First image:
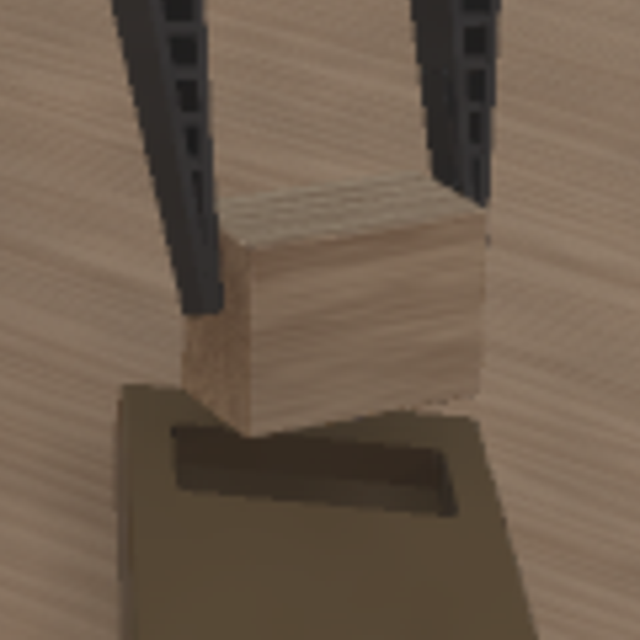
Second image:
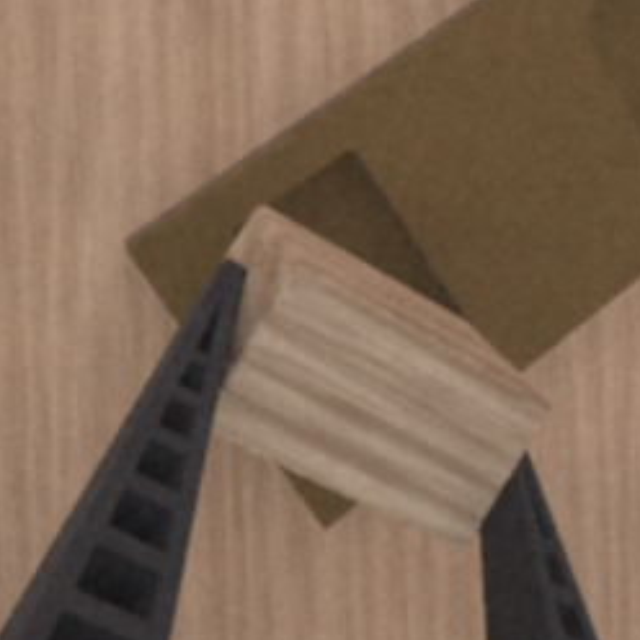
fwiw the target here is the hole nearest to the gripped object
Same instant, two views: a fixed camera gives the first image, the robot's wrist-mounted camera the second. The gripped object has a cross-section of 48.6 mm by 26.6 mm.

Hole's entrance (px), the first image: (313, 469)
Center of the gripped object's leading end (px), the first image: (331, 392)
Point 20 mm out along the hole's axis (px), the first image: (329, 363)
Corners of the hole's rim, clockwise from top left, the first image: (170, 422), (443, 449), (460, 518), (176, 490)
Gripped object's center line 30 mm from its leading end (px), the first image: (336, 231)
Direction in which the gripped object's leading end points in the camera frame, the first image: [-0.04, 0.99, 0.09]
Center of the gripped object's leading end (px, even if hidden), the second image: (330, 328)
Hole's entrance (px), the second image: (363, 294)
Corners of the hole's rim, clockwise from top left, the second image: (229, 232), (353, 145), (487, 351), (373, 441)
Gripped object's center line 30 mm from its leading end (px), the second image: (377, 401)
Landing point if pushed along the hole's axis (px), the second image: (318, 312)
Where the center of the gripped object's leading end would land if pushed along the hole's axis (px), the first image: (322, 449)

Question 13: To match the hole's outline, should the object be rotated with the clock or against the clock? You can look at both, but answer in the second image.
with

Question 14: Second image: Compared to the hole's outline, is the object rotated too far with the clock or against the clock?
against

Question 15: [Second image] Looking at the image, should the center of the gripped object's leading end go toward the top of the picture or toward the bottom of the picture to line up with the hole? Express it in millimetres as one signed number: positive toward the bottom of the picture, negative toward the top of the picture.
-3.0

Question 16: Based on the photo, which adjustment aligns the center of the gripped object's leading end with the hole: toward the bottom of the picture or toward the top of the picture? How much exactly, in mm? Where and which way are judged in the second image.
Up, 3.0 mm

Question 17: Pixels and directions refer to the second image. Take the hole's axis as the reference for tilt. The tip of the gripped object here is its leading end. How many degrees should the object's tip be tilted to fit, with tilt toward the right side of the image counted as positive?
2°

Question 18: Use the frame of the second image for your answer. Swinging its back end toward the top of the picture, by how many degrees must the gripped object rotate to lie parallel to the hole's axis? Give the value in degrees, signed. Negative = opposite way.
6

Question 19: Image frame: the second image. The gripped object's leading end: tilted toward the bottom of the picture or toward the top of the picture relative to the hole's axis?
Up
